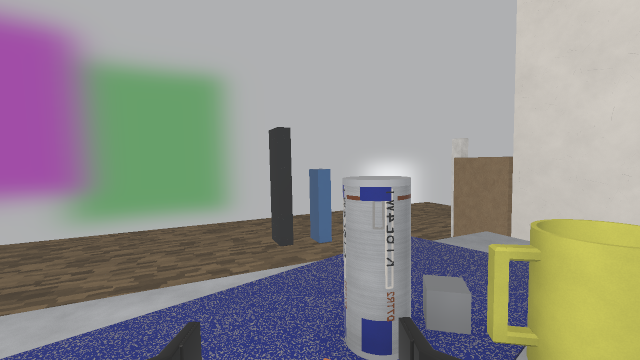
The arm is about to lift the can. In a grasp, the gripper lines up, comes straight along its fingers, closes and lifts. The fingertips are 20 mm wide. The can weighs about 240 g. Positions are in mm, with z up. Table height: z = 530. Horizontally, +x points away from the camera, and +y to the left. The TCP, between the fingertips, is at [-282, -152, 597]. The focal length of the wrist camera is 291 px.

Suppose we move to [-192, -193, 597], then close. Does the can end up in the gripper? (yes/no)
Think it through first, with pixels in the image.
Open fingertips: [302, 267] and [419, 265]
Their height above the table: 67 mm
Way in: clear.
The fingers overlap it by 14 mm from their tips.
They meet a corner or a slope.
That's too steep for friction to hold.
Answer: no
